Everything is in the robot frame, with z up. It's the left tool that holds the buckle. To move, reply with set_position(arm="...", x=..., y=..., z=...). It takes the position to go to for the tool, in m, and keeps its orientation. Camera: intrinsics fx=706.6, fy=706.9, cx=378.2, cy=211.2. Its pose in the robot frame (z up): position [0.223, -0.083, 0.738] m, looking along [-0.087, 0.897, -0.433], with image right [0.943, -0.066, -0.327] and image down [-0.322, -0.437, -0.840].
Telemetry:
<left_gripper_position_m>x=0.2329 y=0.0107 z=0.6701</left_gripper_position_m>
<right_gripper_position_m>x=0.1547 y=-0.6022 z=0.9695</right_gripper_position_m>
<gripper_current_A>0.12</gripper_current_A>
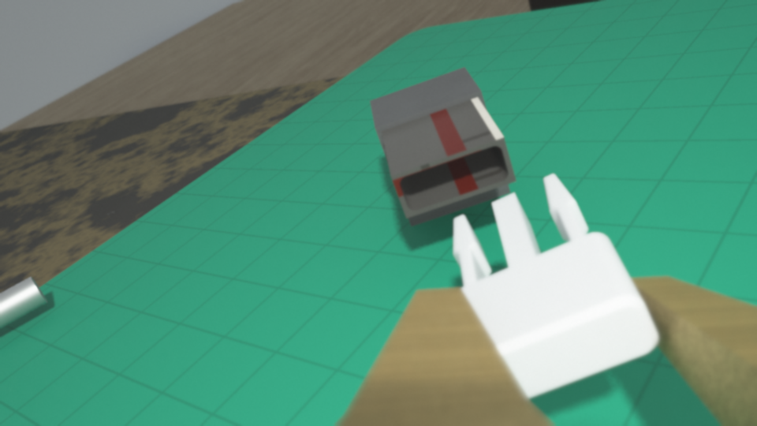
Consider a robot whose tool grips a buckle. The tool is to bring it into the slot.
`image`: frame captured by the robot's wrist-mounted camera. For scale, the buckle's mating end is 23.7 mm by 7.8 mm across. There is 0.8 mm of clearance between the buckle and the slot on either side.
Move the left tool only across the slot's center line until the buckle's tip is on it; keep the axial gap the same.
set_position(arm="left", x=0.2254, y=0.0107, z=0.6669)

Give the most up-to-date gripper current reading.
0.12 A
